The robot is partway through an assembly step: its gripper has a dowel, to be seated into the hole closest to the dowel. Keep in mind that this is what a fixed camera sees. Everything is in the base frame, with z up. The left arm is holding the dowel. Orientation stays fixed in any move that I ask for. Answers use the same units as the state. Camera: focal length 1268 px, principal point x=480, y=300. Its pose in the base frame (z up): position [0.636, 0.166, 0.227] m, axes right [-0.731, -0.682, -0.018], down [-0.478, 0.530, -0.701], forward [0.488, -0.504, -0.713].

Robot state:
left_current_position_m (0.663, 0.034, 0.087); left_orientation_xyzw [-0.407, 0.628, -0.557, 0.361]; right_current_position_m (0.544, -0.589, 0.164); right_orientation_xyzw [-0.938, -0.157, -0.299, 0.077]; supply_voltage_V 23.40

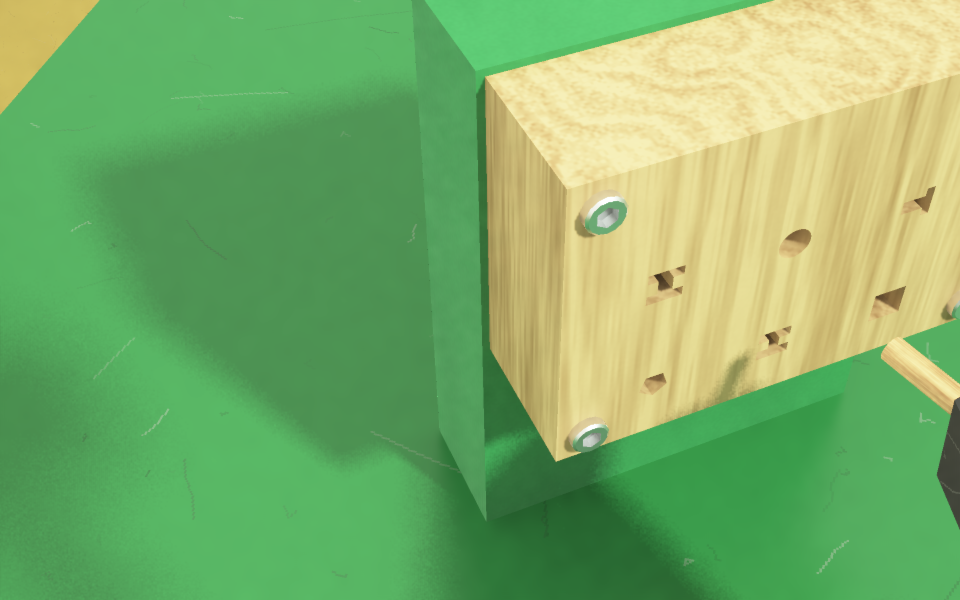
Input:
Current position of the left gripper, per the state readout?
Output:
(0.663, 0.034, 0.087)
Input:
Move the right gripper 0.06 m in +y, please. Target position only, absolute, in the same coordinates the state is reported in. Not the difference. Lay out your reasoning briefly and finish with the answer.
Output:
Now at (0.544, -0.589, 0.164)
Move by (0.000, 0.060, 0.000)
x: 0.544 + 0.000 = 0.544
y: -0.589 + 0.060 = -0.529
z: 0.164 + 0.000 = 0.164
=> (0.544, -0.529, 0.164)
